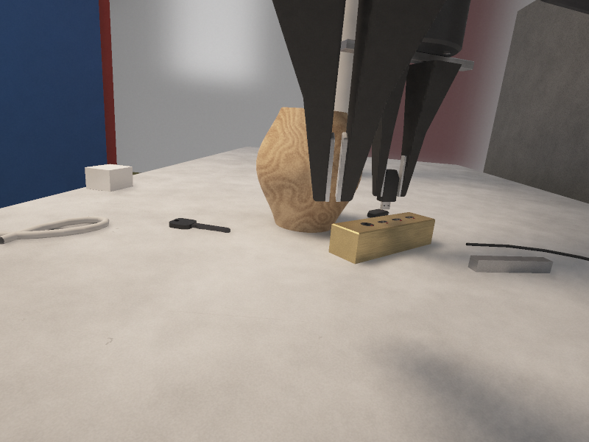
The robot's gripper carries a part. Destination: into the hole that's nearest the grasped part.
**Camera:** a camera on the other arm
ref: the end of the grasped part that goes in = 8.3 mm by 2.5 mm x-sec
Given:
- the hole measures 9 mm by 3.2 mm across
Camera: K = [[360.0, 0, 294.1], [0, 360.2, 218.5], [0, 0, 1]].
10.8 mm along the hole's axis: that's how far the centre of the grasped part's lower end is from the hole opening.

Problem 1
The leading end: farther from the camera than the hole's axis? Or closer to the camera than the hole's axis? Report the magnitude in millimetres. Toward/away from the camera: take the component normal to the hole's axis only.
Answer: Can't tell exactly from this view: somewhere between 11 mm closer and 4 mm farther. I'd look again from closer, or from another side.

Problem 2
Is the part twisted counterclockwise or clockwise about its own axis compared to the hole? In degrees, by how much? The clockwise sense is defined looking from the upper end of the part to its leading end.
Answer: Can't tell exactly from this view: probably between 54 degrees clockwise and 10 degrees clockwise. I'd look again from closer, or from another side.

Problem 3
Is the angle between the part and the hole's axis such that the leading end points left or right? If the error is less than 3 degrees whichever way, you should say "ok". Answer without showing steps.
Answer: ok
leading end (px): (384, 209)
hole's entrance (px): (382, 221)
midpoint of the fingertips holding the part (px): (388, 196)
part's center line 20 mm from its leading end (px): (388, 184)
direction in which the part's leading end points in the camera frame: [-0.08, 0.96, 0.26]
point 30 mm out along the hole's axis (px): (387, 184)
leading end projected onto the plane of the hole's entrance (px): (382, 222)
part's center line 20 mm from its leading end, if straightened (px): (388, 184)
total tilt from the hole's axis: 0 degrees
